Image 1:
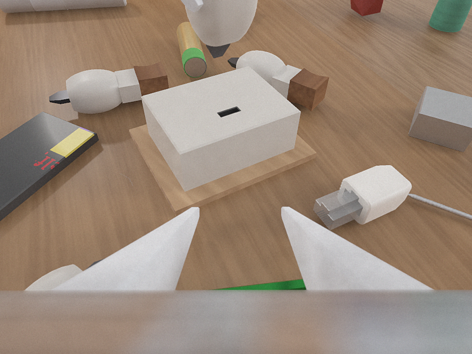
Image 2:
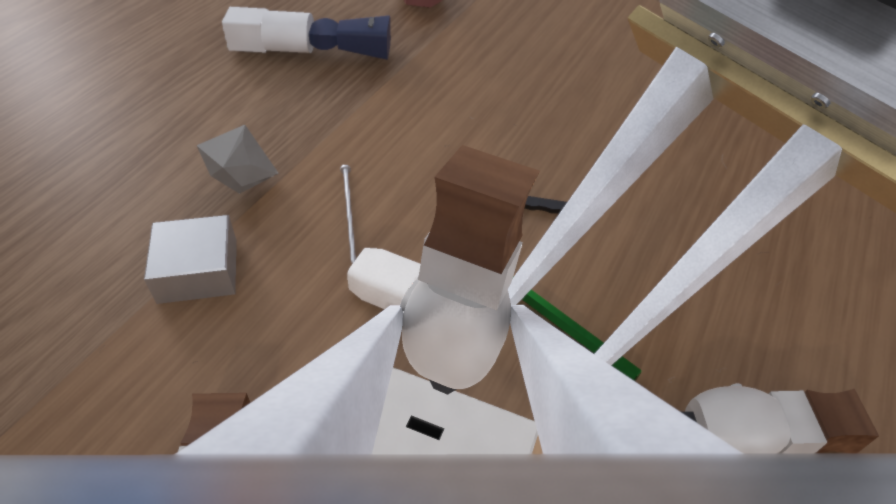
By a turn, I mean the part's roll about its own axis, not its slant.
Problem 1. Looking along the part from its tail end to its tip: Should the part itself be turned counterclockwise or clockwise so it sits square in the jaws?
counterclockwise
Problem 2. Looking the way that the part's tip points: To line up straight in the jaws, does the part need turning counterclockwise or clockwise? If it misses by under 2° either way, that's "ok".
counterclockwise
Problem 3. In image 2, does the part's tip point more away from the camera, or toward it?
away
